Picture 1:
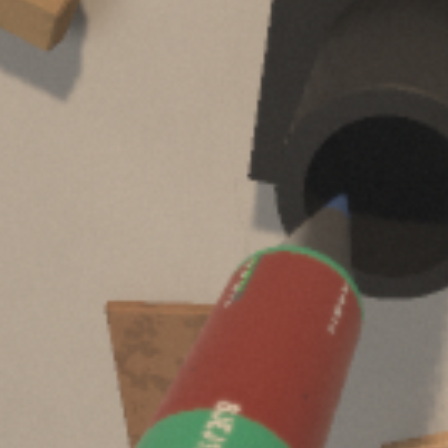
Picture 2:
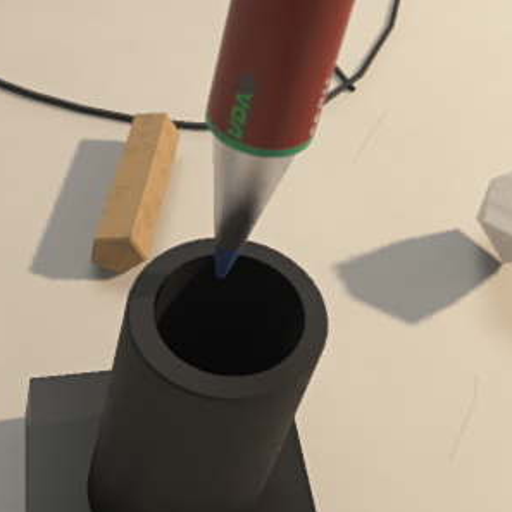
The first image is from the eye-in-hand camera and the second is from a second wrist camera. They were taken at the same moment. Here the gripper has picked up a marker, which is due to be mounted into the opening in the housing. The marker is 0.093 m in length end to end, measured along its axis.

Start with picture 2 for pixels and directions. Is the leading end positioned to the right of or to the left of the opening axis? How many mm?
3.1 mm left
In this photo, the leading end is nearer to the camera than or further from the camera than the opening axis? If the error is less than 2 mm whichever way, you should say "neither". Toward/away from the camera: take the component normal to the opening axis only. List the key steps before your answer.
Picture 2: leading end at (220, 274), opening at (231, 311)
Picture 1: leading end at (341, 200), opening at (389, 200)
Let g be the gap along the axis, d the offset away from picture 2's camera, and s the offset to the right in picture 2
s ≈ -3.1 mm
In picture 2 it looks 4.5 mm out along the axis: 0.62 g + 0.78 d + 0.01 s = 4.5
In picture 1 it looks 1.0 mm out along the axis: 0.41 g - 0.4 d - 0.82 s = 1.0
Solving: g = 1.1 mm, d = 5.0 mm
Final answer: Further
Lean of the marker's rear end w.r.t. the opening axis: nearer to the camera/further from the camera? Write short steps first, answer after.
Leading end at (220, 274)
30 mm back along its center line: (263, 110)
If it were straight, that would be at (267, 121)
The difference has a component of 10.3 px further from the camera
At about 5.02 px/mm, that's 10.3 / 5.02 = 2.1 mm
Its rear end leans asin(2.1 / 30) = 4° that way, so its leading end points nearer to the camera
Final answer: Further
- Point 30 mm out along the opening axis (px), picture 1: (371, 322)
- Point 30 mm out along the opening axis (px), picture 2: (281, 159)
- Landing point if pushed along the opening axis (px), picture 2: (218, 279)
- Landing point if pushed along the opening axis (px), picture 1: (342, 196)
